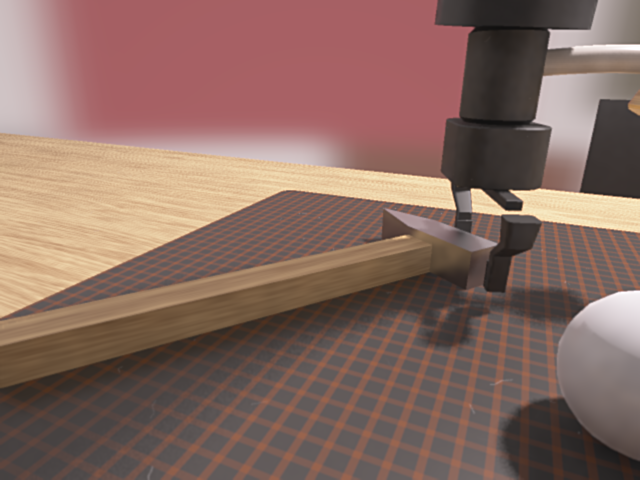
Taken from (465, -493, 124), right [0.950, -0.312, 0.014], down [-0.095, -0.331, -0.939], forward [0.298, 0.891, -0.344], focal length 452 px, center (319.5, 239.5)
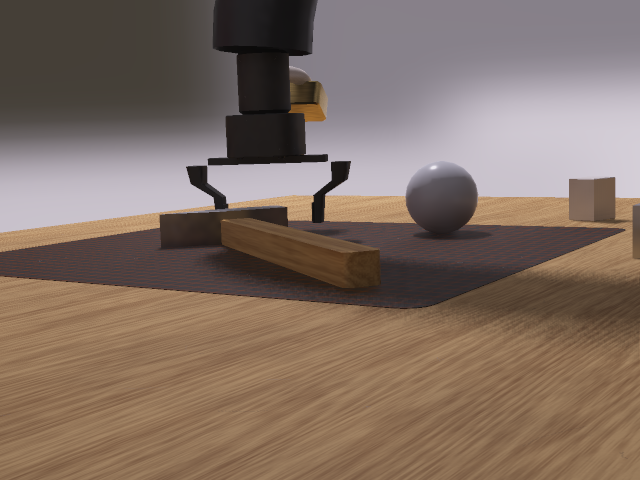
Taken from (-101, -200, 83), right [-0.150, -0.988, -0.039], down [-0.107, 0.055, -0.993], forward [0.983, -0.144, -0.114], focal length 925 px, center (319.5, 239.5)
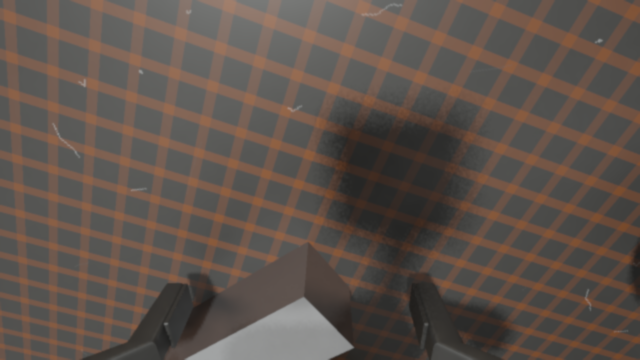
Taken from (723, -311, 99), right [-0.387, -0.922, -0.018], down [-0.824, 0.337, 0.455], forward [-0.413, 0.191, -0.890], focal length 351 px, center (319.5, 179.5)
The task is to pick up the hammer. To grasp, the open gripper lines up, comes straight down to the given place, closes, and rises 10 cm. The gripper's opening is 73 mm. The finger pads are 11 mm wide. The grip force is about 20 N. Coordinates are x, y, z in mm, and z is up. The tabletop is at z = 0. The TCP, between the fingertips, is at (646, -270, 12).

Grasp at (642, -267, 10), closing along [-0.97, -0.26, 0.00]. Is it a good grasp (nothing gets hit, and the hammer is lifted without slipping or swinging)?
Yes.
